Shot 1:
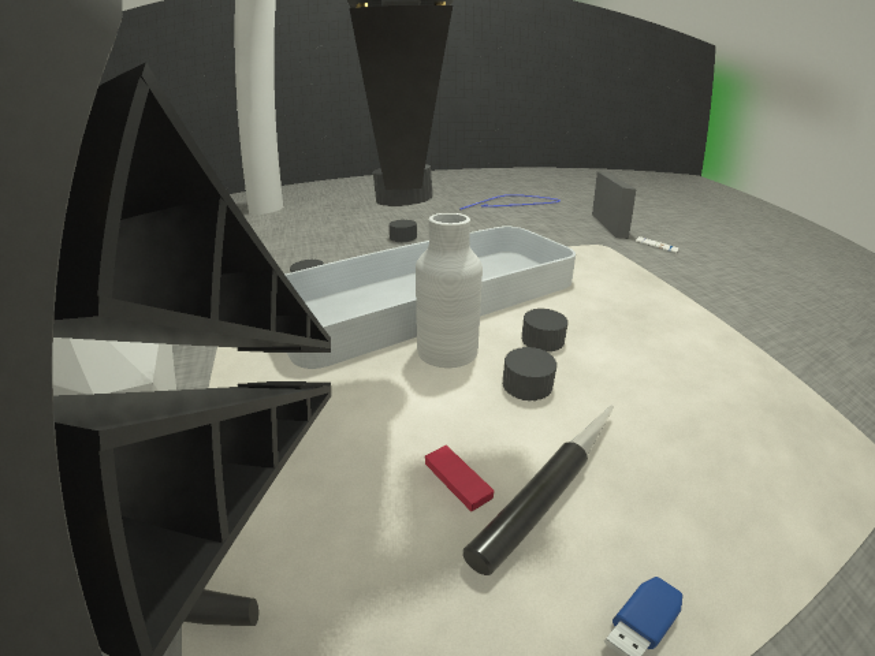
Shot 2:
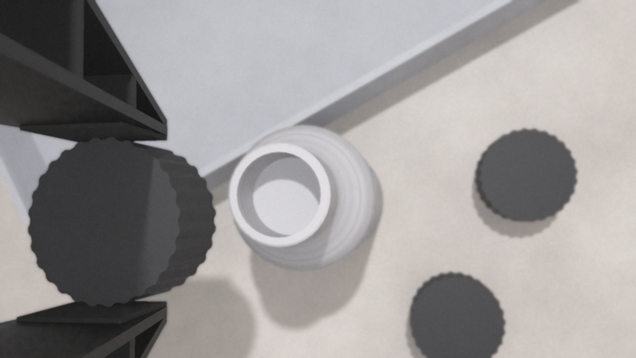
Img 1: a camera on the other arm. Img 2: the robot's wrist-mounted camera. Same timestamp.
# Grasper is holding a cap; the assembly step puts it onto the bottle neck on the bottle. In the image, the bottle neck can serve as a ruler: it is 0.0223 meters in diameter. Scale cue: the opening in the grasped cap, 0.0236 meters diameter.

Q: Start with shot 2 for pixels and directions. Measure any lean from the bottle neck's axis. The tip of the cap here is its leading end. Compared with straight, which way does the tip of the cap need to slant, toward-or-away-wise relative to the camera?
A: Away from the camera

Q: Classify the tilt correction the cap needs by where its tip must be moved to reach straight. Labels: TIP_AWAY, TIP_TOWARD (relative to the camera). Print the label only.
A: TIP_AWAY

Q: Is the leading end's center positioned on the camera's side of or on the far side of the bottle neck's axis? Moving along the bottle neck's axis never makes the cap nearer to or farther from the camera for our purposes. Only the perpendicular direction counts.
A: Far side

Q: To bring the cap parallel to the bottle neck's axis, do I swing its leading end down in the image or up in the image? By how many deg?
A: 0 deg

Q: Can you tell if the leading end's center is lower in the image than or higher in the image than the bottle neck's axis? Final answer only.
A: Lower

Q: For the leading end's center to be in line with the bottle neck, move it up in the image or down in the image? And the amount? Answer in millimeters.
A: Up, 6 mm
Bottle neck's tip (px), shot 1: (449, 218)
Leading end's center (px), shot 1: (404, 198)
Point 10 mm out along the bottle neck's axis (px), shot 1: (449, 200)
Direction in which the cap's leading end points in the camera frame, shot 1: [0.07, 0.85, 0.53]
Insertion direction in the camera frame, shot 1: [0.00, 0.85, 0.53]
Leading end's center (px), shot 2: (146, 220)
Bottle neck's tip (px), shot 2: (278, 194)
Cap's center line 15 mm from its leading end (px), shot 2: (104, 221)
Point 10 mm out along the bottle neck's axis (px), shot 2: (267, 193)
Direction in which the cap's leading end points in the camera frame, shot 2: [0.21, 0.06, 0.97]
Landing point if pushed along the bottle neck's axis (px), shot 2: (171, 219)
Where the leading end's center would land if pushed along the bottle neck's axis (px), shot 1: (405, 222)
